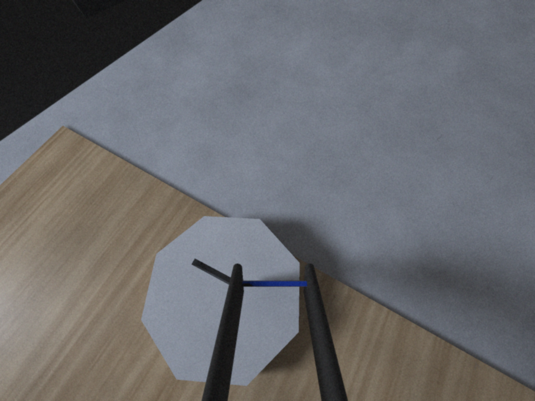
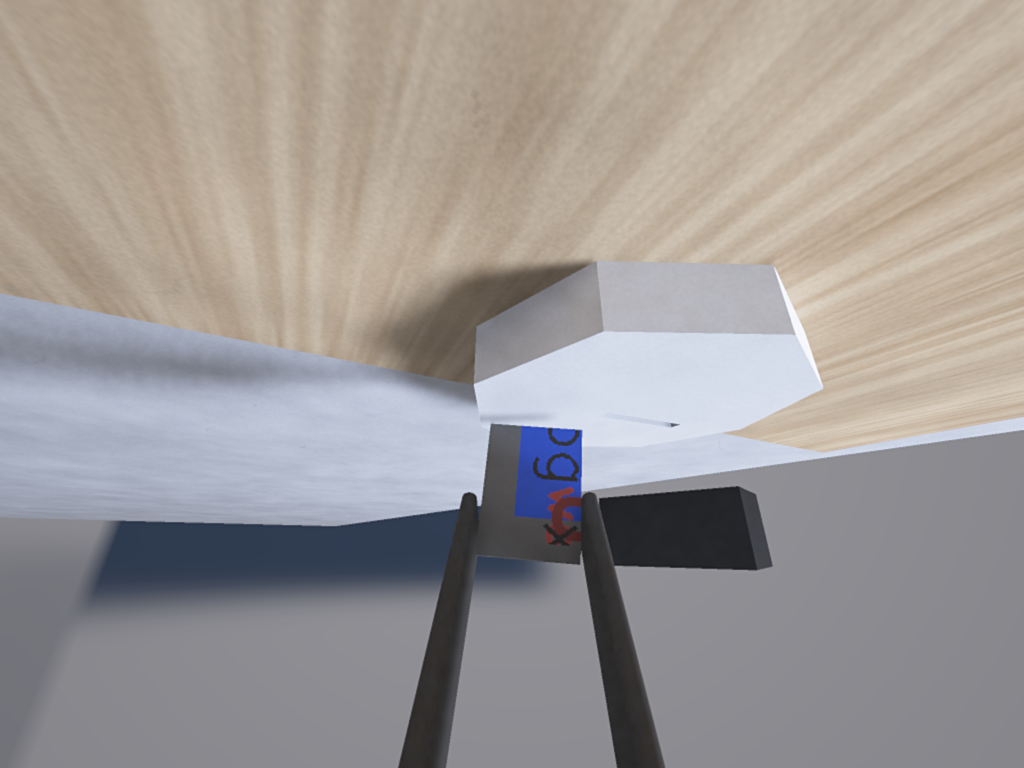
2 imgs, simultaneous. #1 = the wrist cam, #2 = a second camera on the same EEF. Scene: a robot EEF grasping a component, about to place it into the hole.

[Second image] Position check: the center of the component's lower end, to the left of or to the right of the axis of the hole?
Left
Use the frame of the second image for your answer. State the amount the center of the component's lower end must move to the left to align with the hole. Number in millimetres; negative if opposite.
-28.2
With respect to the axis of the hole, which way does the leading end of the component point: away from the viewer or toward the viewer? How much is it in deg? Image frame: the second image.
Away, 2°
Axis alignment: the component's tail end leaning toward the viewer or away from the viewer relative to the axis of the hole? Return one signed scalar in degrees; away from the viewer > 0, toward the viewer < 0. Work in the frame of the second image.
-2
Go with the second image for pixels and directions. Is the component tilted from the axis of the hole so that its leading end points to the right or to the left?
Right
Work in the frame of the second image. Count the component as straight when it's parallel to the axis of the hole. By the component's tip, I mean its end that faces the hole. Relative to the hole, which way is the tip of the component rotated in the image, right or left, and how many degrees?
Right, 4 degrees
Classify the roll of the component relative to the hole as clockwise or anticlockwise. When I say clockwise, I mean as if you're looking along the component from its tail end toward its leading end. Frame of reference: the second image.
Anticlockwise
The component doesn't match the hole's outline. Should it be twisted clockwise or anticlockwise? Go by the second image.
clockwise
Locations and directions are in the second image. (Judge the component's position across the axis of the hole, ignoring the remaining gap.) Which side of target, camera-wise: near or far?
Near.
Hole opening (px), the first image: (213, 272)
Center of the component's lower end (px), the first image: (269, 282)
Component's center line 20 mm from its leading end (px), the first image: (272, 283)
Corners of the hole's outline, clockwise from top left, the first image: (194, 258), (236, 280), (233, 287), (191, 264)
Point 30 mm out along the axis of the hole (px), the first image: (194, 267)
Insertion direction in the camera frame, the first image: [0.03, 0.35, 0.93]
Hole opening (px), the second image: (641, 420)
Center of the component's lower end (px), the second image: (536, 427)
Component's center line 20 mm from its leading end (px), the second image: (531, 506)
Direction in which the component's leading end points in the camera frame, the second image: [0.08, -0.91, 0.41]
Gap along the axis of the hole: 3.2 mm
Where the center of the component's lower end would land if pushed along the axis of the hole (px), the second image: (535, 416)
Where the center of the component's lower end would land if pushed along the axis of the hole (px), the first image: (269, 282)
